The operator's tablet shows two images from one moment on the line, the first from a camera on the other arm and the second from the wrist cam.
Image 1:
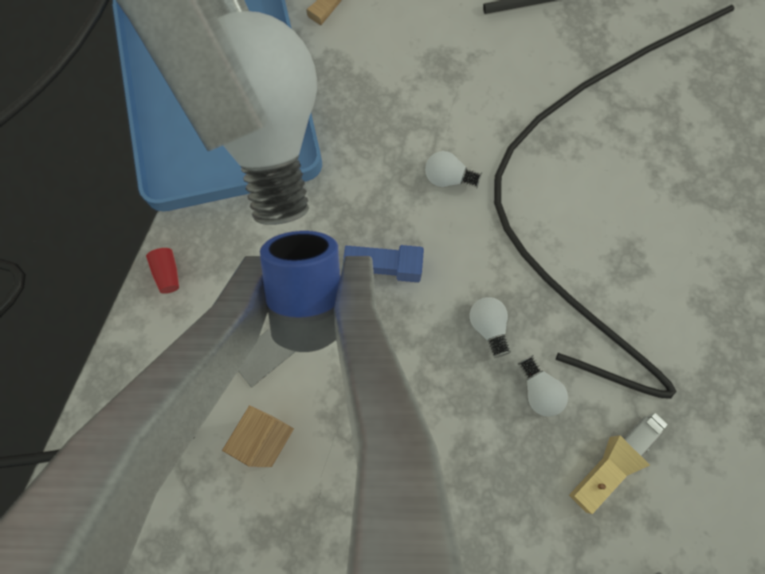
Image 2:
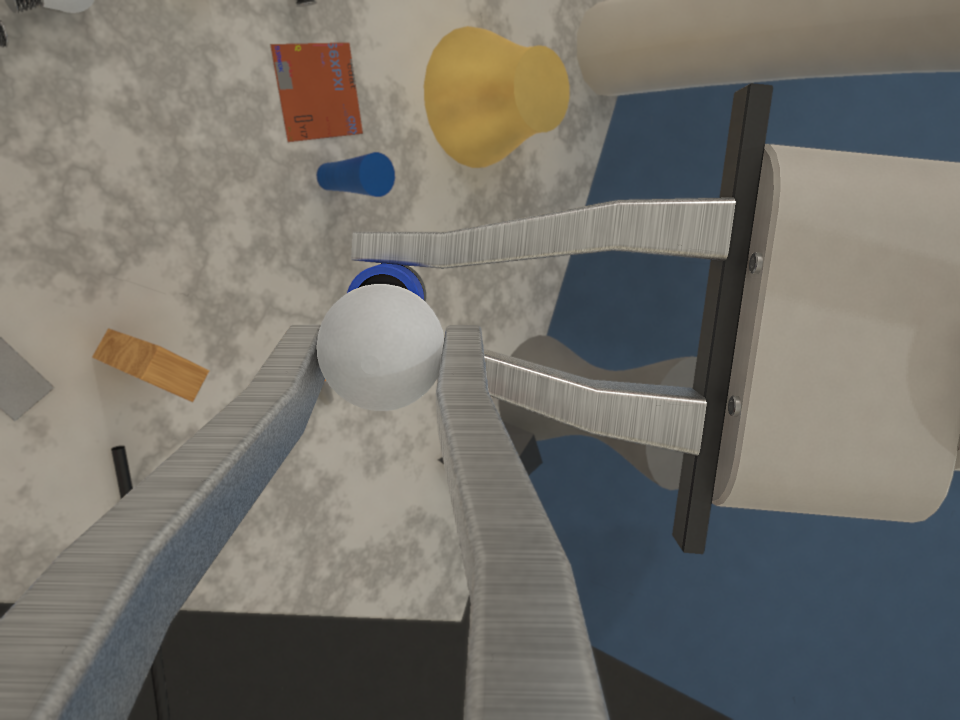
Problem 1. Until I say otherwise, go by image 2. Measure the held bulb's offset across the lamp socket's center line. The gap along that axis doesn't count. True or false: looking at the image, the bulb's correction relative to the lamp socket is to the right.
False
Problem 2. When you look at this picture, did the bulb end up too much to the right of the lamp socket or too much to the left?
right
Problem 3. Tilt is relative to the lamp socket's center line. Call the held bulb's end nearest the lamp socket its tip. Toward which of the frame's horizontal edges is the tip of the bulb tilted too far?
Toward the top edge
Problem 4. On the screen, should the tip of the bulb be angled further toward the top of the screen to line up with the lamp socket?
No
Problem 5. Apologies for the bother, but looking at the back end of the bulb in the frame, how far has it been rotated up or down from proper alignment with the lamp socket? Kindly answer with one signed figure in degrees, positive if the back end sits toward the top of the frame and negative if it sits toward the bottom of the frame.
-6°
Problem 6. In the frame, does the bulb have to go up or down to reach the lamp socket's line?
It has to go up in the frame.
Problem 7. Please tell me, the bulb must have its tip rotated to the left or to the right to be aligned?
To the left.
